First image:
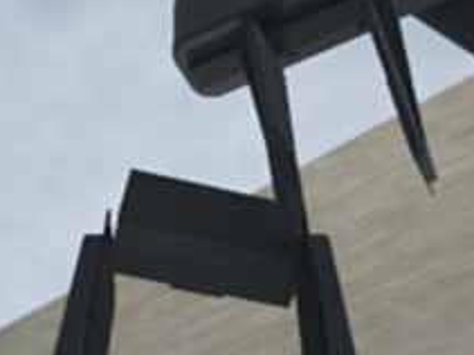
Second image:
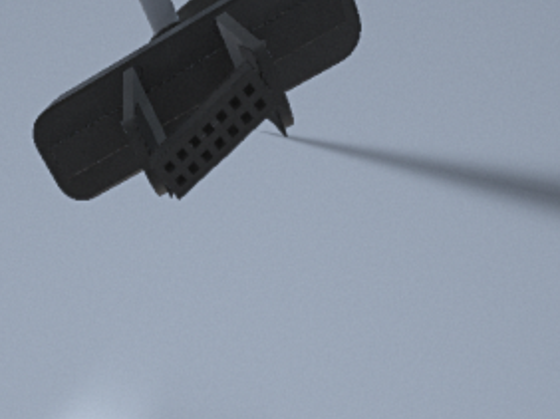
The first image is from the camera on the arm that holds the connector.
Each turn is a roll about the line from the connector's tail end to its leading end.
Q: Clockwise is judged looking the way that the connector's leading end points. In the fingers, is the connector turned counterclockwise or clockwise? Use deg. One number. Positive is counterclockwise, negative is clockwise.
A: -15
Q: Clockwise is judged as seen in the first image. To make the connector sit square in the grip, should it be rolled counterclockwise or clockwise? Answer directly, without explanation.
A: counterclockwise
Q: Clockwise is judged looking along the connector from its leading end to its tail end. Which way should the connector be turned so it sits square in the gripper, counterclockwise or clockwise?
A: clockwise
